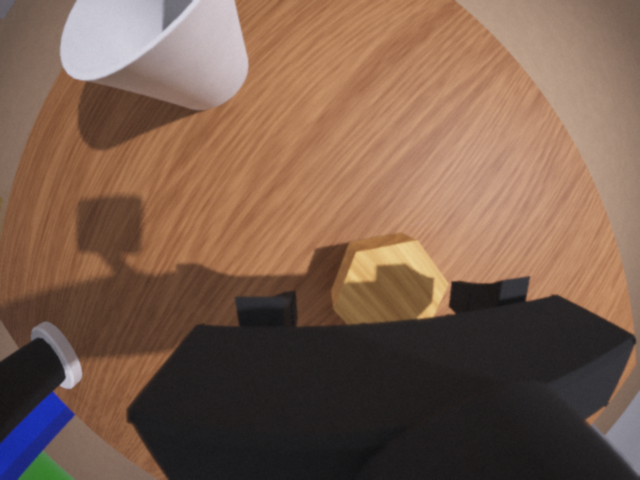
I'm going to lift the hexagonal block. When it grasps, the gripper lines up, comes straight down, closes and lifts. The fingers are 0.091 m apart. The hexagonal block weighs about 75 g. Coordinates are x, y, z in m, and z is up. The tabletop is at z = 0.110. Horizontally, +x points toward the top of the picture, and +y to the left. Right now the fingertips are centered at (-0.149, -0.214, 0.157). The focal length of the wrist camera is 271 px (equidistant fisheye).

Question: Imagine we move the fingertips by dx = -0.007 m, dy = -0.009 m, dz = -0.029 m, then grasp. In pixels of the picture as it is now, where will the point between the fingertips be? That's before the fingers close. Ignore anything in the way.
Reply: (381, 293)

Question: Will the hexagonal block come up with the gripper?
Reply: Yes.

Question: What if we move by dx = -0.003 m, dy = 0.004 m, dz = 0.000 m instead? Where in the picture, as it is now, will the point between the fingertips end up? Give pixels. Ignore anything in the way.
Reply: (370, 306)

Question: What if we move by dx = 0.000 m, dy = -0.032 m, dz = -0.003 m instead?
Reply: (427, 297)

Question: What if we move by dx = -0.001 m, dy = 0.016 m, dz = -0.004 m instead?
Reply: (349, 301)
